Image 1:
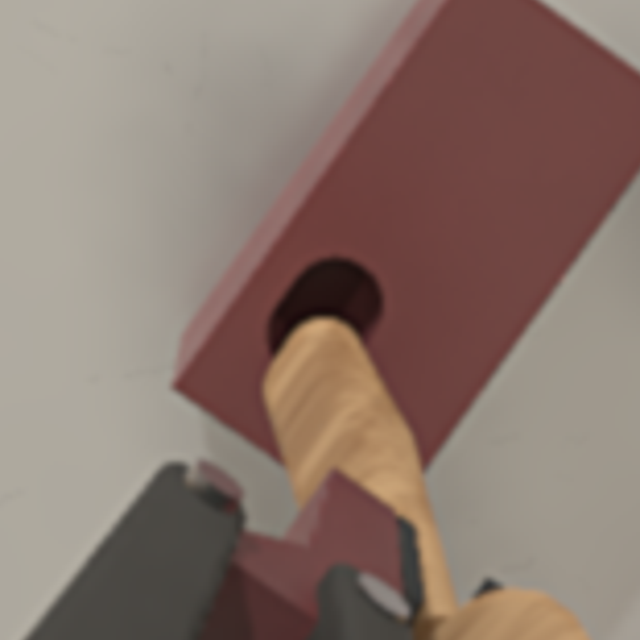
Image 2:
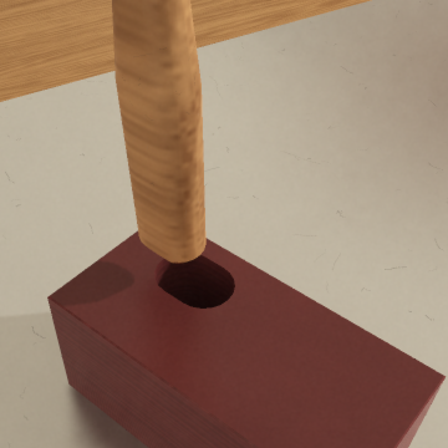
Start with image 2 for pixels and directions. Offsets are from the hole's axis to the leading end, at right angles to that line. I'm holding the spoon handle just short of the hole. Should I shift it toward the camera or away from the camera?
I should shift it toward the camera.
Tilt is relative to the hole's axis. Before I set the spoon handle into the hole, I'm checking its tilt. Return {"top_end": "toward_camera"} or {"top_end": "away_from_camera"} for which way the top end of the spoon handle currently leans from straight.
{"top_end": "toward_camera"}
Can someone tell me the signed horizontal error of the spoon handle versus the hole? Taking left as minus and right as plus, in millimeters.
-5.1 mm
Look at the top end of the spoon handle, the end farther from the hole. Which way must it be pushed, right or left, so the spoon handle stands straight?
Right
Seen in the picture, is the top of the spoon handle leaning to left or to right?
left
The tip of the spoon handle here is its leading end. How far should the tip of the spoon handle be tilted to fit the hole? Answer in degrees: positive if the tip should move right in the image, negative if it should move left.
-2°
